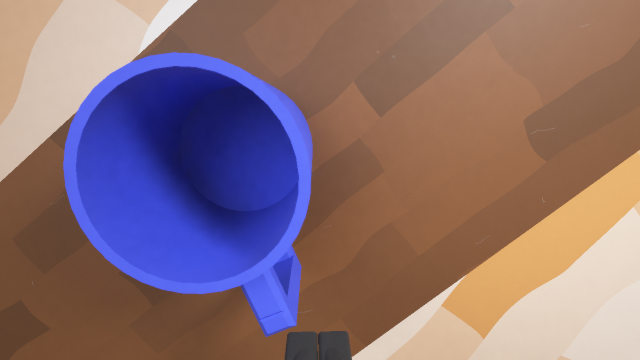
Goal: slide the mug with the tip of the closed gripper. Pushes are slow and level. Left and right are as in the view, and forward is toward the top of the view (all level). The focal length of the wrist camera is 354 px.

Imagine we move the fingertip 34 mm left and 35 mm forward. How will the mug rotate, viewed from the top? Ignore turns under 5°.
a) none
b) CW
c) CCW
b

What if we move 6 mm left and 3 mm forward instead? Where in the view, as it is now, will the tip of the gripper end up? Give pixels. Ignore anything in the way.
(300, 336)

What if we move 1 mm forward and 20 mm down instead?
(317, 307)

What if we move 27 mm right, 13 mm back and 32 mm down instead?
(378, 321)

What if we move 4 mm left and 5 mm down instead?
(306, 334)

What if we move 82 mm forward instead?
(317, 100)

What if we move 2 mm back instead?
(317, 348)

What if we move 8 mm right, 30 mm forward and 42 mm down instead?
(334, 223)
